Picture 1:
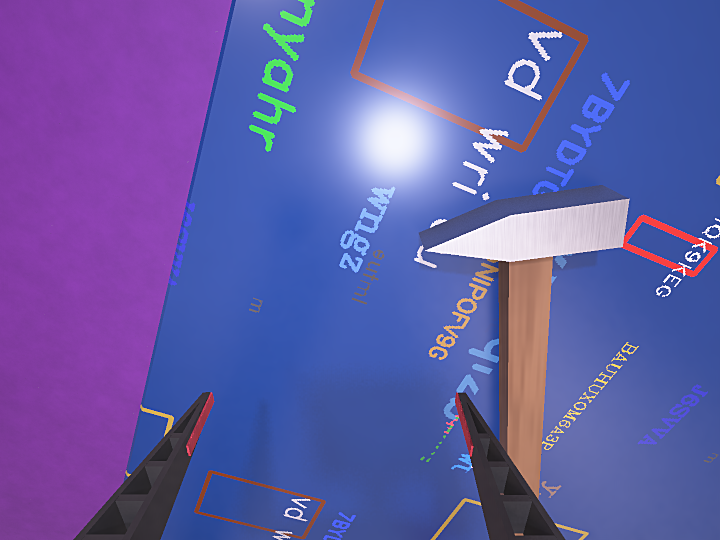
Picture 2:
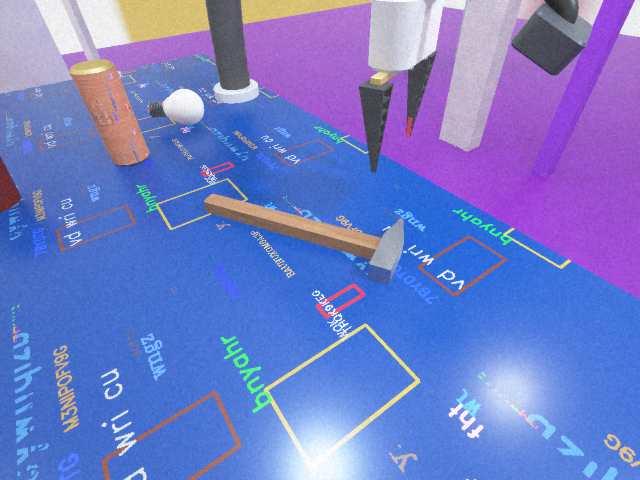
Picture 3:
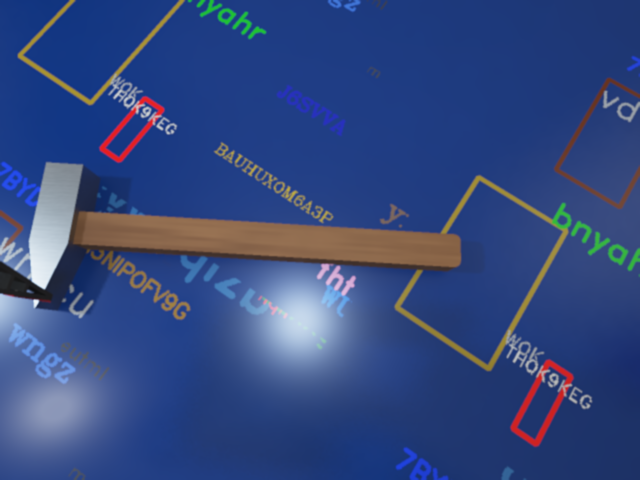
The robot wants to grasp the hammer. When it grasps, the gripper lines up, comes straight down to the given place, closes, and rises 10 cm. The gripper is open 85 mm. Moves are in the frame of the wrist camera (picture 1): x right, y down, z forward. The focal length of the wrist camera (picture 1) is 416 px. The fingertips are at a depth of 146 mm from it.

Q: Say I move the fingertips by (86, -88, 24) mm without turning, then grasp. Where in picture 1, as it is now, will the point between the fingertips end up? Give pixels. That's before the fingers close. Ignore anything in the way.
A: (547, 162)

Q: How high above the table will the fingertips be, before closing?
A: 9 mm

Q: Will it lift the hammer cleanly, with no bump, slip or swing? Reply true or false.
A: false
